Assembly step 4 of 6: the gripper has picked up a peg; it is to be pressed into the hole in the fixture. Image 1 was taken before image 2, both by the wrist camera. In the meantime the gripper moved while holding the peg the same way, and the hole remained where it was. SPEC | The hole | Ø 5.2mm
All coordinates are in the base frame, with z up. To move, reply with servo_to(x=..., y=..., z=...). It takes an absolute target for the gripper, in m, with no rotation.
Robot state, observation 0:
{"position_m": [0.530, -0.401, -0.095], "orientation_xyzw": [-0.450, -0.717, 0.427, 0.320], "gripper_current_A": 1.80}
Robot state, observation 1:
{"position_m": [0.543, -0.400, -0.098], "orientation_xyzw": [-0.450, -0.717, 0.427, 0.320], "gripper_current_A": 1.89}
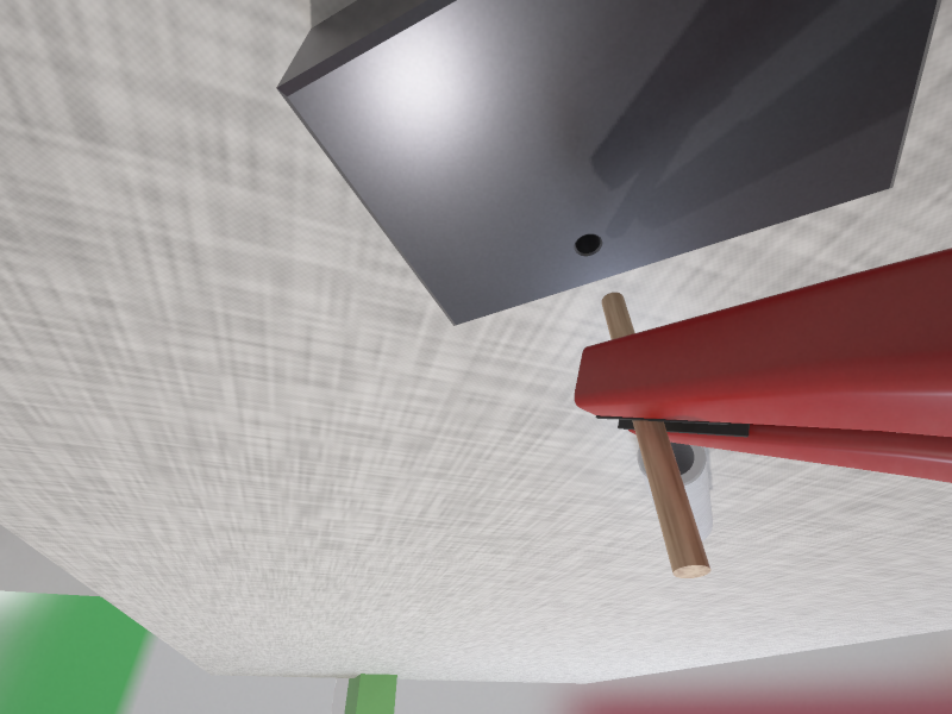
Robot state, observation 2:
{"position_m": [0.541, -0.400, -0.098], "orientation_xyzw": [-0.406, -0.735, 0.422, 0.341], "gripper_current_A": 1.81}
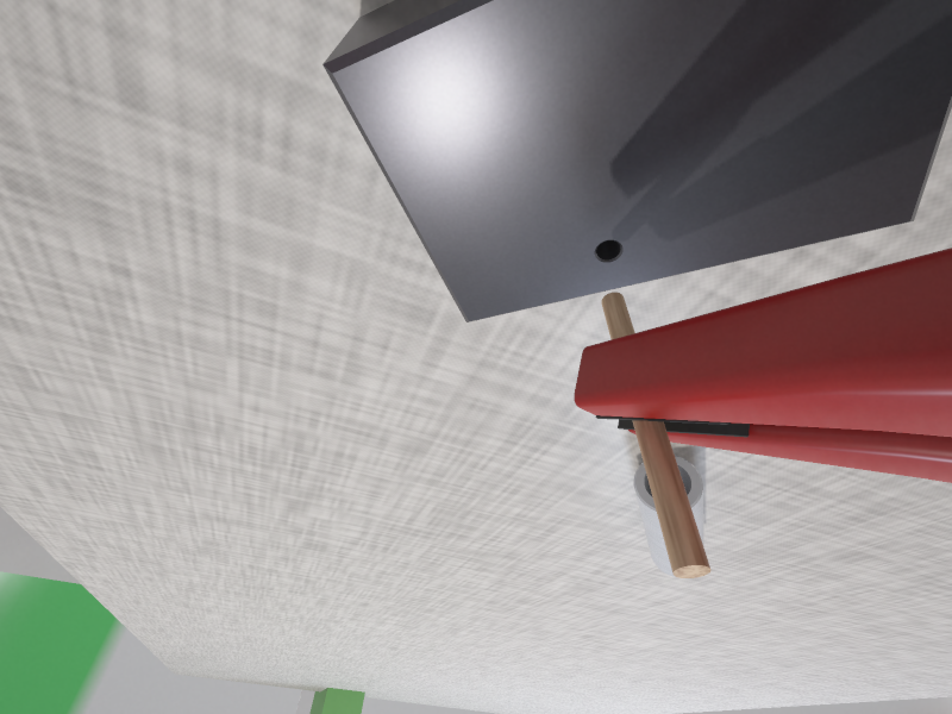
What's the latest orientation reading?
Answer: [-0.406, -0.735, 0.422, 0.341]
